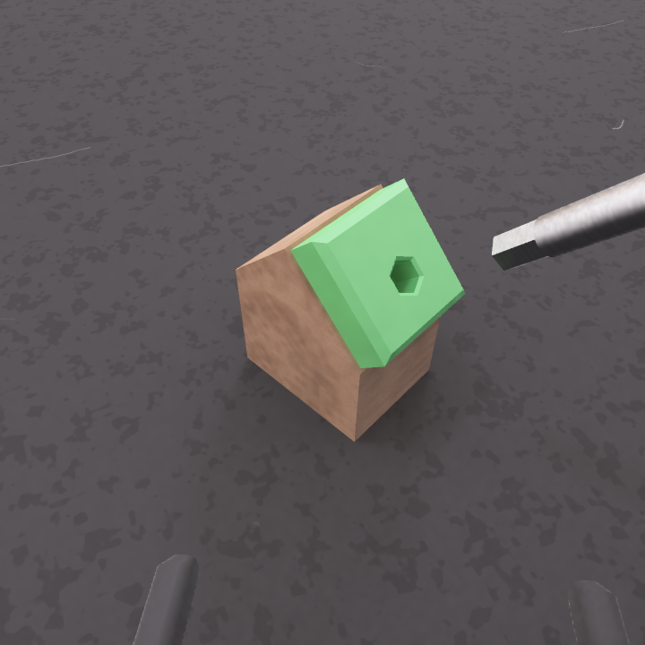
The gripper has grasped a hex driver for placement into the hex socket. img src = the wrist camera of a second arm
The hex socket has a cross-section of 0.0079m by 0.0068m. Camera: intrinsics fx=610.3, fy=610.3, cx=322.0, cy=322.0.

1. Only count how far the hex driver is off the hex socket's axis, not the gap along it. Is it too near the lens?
No

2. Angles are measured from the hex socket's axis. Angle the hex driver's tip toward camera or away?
toward

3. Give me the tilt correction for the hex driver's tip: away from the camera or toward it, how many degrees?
Toward the camera, 2°

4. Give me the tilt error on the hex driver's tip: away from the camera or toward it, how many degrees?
Away from the camera, 2°

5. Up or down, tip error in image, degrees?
Down 5°

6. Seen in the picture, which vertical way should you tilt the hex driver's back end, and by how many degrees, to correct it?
Down, 5°

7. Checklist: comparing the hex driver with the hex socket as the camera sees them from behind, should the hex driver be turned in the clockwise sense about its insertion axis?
Yes

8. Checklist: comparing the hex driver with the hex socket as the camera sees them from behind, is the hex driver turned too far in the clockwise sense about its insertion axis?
No
